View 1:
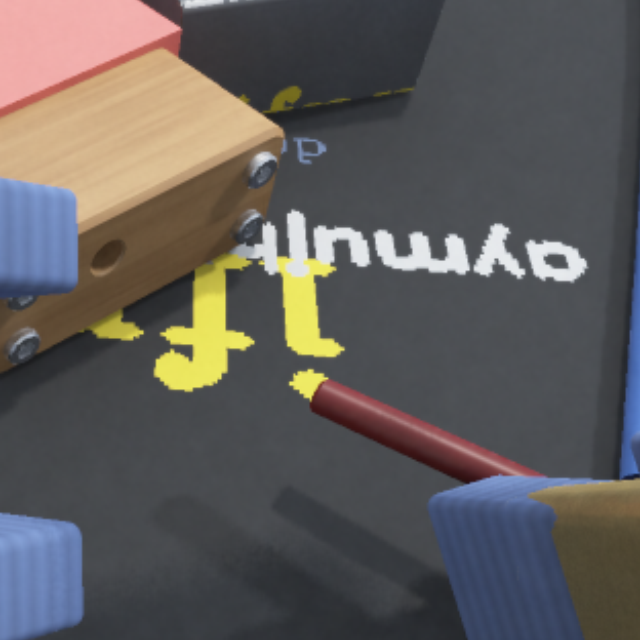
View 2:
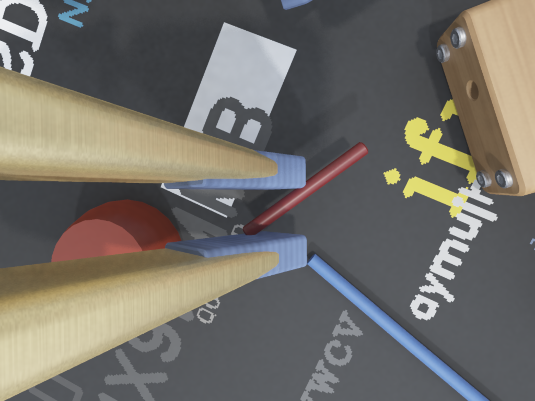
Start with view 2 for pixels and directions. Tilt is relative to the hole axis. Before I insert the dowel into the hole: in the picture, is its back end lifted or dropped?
Dropped
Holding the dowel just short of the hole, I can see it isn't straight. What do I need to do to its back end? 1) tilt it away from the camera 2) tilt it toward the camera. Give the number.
1
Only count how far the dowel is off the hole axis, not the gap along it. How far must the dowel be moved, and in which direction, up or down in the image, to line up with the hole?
5 mm up
